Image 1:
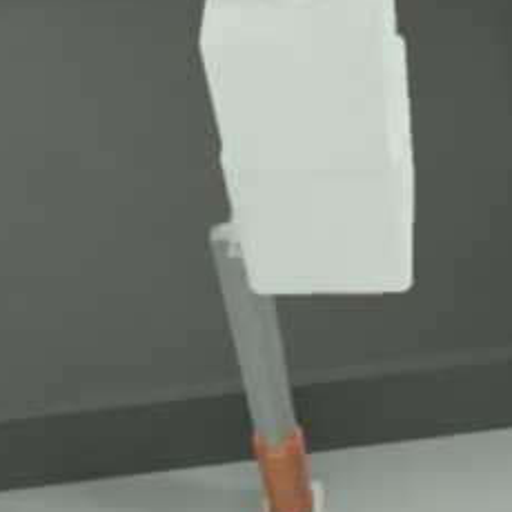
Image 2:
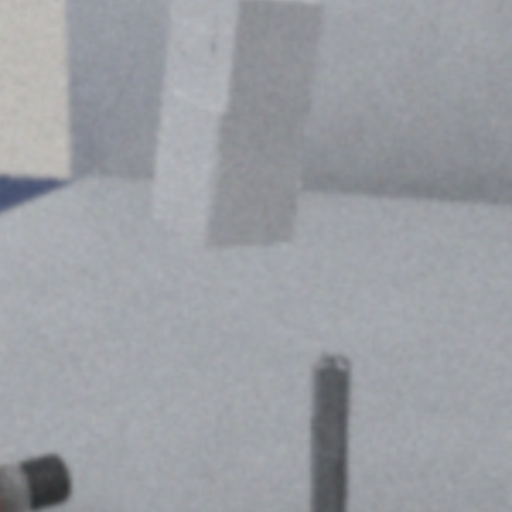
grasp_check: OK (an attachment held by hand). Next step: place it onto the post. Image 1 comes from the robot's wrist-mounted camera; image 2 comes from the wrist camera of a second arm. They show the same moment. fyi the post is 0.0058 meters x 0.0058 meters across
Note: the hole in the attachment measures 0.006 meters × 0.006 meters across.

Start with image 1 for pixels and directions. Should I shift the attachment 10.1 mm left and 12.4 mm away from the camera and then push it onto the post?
Not yet. Tilt the attachment's rear end 7.4 degrees towards the camera, pivoting on its bottom. Then make that move, and guide it straight on.
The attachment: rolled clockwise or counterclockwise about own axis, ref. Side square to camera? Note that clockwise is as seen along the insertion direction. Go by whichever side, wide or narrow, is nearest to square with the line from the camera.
Clockwise
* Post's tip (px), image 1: [235, 228]
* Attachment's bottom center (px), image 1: [334, 229]
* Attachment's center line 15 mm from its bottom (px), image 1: [319, 129]
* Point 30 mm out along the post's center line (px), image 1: [203, 72]
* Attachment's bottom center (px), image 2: [222, 229]
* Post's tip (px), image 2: [331, 354]
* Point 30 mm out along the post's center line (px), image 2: [334, 153]
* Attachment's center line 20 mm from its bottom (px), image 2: [237, 92]
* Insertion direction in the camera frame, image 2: [-0.04, 0.96, 0.27]
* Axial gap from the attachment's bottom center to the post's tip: 18.4 mm
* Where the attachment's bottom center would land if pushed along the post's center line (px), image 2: [222, 351]
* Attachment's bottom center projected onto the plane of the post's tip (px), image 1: [341, 312]
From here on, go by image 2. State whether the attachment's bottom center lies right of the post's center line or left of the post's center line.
Left
